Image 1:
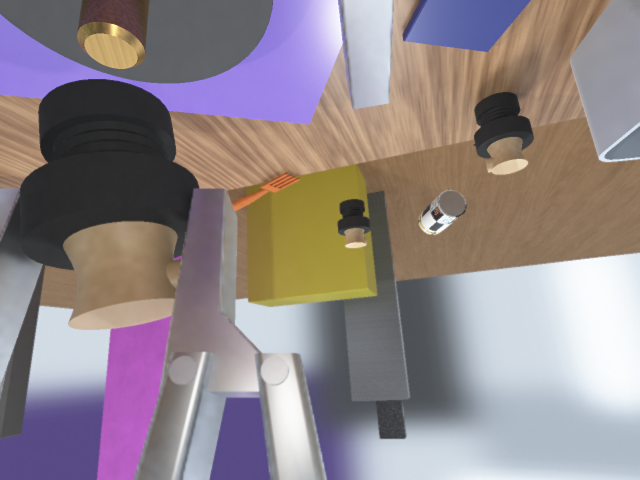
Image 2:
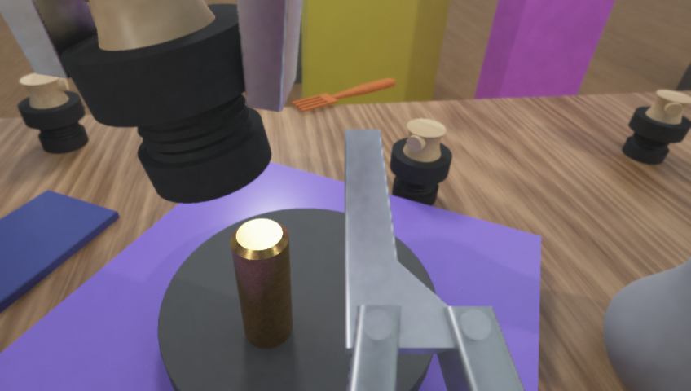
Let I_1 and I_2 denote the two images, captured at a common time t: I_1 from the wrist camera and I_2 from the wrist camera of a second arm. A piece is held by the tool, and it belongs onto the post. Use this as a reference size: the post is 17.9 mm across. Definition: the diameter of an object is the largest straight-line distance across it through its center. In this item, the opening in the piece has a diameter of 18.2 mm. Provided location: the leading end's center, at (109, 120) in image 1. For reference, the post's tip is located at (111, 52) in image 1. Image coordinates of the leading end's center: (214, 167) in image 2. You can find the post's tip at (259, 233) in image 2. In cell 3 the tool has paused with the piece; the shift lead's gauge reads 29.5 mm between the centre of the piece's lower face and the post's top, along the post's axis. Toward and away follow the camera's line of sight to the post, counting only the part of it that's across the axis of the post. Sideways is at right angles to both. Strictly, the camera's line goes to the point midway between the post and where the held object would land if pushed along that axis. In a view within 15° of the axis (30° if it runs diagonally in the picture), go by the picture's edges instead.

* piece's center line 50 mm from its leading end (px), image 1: (132, 314)
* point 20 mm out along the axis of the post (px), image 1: (105, 110)
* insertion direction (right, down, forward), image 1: [-0.06, -0.96, 0.28]
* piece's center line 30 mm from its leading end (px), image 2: (165, 47)
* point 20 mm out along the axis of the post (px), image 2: (254, 180)
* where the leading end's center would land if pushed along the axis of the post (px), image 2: (228, 251)
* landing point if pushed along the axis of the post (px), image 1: (119, 26)
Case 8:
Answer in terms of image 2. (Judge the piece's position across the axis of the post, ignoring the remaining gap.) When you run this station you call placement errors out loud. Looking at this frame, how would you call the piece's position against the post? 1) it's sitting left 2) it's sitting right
1
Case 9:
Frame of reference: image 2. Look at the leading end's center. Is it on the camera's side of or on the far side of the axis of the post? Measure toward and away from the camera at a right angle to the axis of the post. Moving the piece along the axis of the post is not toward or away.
camera's side
